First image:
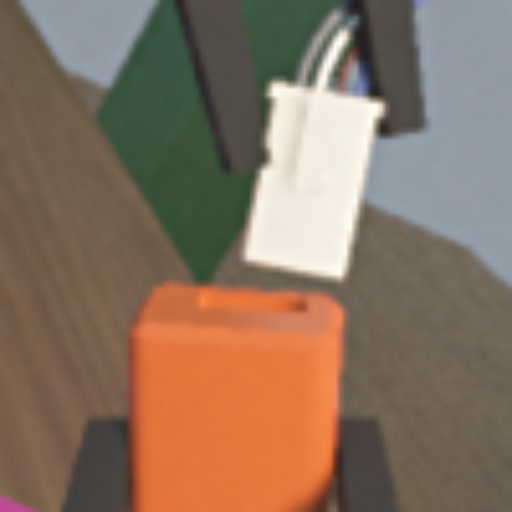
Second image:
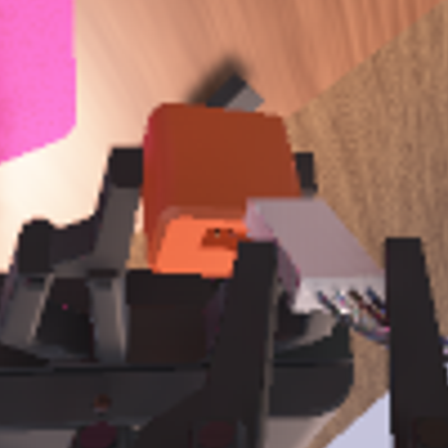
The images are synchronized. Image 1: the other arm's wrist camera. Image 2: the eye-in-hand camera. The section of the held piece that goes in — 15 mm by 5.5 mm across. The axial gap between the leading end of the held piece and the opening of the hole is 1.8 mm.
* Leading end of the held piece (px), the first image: [293, 268]
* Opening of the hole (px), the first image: [253, 302]
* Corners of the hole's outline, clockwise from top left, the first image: [203, 292], [308, 299], [305, 313], [197, 306]
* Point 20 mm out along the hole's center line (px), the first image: [257, 165]
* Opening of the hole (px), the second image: [242, 240]
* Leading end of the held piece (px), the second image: [284, 211]
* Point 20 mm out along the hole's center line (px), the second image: [256, 328]
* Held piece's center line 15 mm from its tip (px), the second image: [316, 255]
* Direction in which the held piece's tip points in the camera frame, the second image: [-0.43, -0.41, 0.81]
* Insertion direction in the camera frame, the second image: [-0.21, -0.67, 0.71]
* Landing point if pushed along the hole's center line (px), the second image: [282, 204]
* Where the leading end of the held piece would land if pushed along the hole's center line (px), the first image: [292, 280]
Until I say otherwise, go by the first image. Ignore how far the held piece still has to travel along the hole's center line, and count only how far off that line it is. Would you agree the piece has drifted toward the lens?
No
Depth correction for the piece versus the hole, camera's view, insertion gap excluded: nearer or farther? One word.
nearer
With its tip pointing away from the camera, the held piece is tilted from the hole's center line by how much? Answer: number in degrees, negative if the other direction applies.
-18
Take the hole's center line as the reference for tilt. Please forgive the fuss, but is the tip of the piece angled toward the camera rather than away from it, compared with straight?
Yes
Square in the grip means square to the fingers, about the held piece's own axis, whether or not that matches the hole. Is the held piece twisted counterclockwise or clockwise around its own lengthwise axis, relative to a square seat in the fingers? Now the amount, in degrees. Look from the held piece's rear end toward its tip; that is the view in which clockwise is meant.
Clockwise, 15°
